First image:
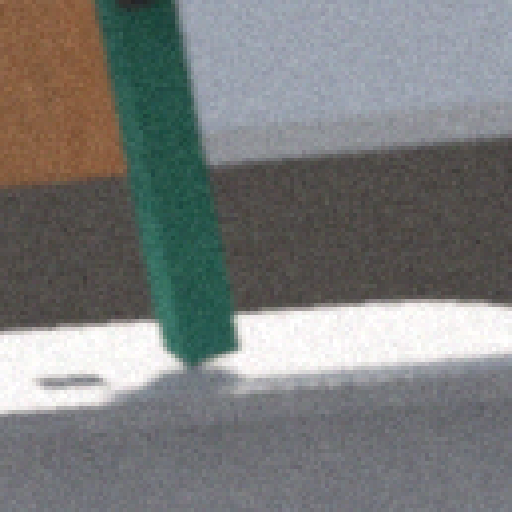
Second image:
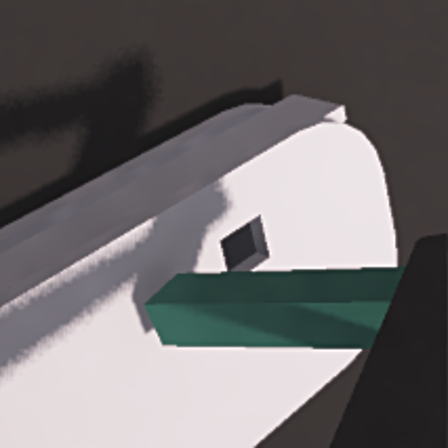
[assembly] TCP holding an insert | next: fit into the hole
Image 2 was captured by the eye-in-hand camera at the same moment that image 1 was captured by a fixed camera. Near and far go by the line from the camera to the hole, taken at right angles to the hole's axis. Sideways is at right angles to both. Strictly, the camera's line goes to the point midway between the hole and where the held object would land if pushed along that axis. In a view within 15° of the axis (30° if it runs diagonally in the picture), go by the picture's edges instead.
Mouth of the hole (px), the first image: (70, 381)
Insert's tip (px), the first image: (202, 352)
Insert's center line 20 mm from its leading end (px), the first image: (173, 202)
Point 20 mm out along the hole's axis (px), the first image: (66, 218)
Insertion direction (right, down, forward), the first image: [0.02, 0.98, 0.20]
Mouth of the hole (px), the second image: (245, 249)
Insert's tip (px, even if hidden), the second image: (168, 309)
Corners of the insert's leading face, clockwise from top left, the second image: (144, 305), (174, 277), (190, 313), (161, 342)
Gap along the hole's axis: 0.002 m
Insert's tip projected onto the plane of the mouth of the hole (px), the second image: (159, 304)
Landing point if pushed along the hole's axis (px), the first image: (202, 371)
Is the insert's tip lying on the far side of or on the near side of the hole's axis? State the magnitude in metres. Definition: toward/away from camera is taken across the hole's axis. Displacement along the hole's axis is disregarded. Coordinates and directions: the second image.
Near side, 0.011 m
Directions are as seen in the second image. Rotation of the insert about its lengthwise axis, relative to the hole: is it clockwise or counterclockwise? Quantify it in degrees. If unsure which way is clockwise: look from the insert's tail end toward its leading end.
Counterclockwise, 3°
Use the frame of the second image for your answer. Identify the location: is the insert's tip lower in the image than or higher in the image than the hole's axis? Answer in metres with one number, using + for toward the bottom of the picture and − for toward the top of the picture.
0.013
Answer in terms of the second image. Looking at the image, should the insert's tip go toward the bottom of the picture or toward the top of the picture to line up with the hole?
Up
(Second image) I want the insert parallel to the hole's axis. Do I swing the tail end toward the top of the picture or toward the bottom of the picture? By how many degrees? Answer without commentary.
Down, 16°
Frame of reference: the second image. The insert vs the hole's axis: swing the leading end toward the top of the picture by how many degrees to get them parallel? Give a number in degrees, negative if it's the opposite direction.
16
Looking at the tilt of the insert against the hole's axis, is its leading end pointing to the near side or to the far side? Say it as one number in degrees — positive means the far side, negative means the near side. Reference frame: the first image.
14
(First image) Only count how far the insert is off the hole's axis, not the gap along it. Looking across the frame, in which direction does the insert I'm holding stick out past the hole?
To the right.
